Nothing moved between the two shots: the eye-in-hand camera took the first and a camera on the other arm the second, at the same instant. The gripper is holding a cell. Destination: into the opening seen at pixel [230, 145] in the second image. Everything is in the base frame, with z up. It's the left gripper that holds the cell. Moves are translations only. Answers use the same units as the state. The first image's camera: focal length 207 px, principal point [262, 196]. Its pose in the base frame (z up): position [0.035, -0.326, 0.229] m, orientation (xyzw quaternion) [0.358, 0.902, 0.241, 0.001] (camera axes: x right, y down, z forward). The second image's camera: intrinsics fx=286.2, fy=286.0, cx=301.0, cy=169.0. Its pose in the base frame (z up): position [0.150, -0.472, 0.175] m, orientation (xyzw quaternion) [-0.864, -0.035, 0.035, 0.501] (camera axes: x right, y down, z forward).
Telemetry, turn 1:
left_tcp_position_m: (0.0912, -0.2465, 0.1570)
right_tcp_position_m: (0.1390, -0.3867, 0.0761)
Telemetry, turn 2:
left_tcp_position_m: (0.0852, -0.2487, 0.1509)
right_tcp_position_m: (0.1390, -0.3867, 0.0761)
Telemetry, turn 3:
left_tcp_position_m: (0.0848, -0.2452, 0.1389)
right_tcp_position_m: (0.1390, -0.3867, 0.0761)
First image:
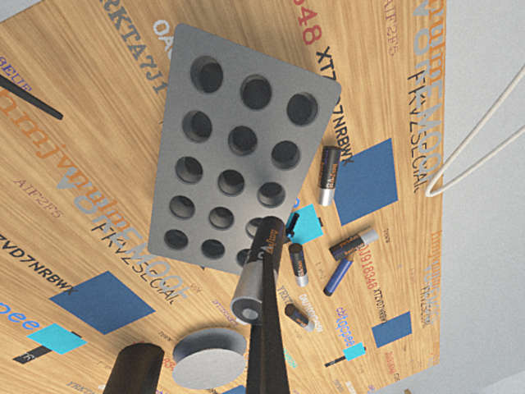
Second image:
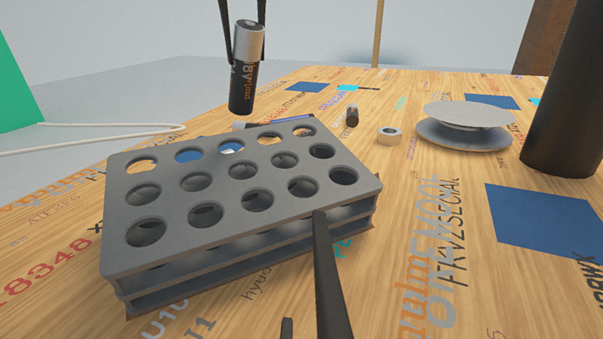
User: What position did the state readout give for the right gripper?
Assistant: (0.1390, -0.3867, 0.0761)
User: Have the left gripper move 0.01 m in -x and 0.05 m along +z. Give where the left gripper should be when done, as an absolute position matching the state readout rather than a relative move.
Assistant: (0.0748, -0.2452, 0.1889)
